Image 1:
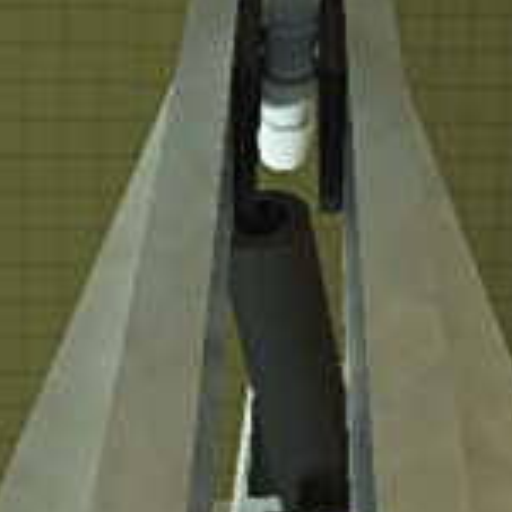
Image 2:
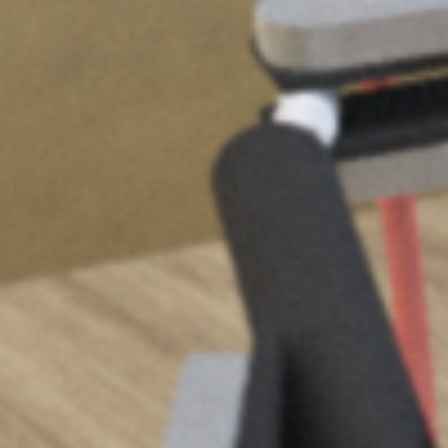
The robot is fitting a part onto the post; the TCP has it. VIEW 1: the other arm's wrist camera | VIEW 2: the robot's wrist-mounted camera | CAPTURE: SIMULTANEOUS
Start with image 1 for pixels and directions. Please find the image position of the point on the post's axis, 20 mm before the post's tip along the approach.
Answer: (273, 300)

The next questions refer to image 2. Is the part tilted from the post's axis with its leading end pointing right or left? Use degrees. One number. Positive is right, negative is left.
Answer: -16

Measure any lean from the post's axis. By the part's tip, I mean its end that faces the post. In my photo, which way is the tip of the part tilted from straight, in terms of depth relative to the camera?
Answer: Toward the camera

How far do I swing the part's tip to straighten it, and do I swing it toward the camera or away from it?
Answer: 8°, away from the camera

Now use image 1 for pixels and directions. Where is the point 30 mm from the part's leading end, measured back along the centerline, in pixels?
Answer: (315, 461)

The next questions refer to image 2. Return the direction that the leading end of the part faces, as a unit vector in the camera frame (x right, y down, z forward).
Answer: [-0.19, -0.60, 0.78]

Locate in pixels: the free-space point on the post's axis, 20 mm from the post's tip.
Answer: (280, 248)

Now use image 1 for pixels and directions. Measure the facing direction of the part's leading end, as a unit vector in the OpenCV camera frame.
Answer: [-0.17, -0.83, -0.53]

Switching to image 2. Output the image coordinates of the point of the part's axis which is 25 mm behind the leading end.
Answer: (339, 390)

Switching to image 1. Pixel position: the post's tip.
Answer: (283, 153)

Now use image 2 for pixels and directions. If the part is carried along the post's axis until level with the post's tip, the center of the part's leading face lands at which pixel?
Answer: (282, 126)

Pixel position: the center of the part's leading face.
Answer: (271, 173)

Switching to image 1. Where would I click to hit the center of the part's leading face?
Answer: (260, 218)

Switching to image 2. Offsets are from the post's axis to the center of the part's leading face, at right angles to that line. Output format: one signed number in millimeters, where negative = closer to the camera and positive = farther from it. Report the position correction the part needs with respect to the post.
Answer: 1.1

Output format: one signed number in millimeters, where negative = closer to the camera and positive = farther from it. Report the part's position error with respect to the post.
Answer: -1.1

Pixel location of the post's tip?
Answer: (300, 145)

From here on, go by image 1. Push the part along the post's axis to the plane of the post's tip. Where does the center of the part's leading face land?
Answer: (264, 141)

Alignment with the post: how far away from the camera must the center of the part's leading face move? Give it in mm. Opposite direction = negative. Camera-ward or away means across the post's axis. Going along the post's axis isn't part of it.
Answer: -1.2
